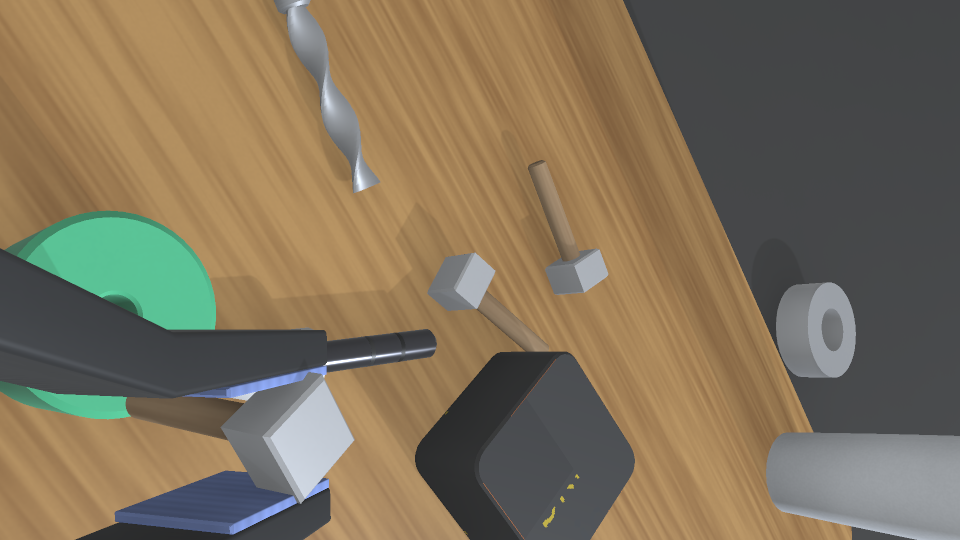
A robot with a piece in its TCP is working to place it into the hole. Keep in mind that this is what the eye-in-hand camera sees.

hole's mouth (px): [115, 316]
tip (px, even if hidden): [139, 400]
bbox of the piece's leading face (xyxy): [126, 387, 151, 414]
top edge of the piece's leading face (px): [140, 387]
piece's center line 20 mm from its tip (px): [232, 421]
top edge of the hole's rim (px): [116, 294]
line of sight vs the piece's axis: 34.8°
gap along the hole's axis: 7 mm
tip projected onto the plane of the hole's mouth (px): [123, 399]
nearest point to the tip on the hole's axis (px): [131, 314]

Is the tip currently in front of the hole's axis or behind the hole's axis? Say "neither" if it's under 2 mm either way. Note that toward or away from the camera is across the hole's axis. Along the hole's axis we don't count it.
neither

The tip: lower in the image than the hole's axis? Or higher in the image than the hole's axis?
lower

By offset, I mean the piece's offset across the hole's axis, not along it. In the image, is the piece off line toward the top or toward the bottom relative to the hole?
Toward the bottom

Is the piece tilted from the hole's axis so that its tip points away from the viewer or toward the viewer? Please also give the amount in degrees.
toward, 16.1°
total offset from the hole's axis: 12 mm
